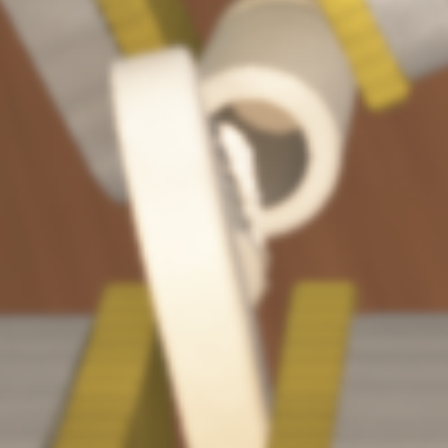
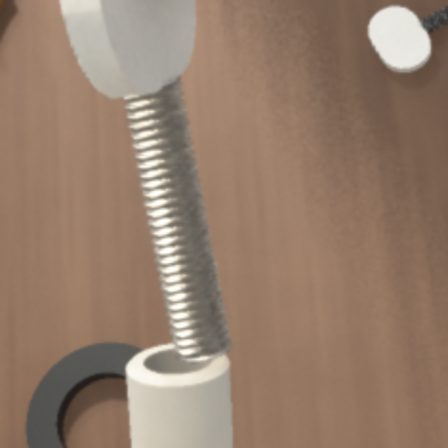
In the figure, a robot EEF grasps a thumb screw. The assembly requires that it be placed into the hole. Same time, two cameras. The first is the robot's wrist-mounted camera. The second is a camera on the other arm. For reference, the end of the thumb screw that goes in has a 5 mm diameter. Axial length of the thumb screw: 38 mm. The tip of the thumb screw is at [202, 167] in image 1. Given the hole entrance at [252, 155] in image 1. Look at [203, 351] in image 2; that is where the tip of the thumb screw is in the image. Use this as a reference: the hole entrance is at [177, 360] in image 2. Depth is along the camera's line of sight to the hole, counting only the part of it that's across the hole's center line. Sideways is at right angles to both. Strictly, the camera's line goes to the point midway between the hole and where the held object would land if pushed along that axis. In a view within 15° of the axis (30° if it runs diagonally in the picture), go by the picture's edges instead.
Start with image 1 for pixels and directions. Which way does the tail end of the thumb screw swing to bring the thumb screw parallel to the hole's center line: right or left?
left
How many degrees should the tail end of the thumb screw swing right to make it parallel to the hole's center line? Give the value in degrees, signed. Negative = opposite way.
-5
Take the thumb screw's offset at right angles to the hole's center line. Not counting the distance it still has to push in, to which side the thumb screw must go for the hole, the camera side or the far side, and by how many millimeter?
To the camera side, 1 mm.
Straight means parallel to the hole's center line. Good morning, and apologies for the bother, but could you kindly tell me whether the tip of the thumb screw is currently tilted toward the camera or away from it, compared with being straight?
Away
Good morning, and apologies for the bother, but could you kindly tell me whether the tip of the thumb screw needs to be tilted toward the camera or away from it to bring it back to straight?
Toward
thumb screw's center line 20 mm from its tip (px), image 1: [207, 258]
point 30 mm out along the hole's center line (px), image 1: [184, 348]
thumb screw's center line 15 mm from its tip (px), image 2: [170, 180]
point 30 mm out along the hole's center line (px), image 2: [157, 1]
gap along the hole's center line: 1 mm
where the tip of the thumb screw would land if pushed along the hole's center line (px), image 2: [204, 363]
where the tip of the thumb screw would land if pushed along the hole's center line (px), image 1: [205, 162]
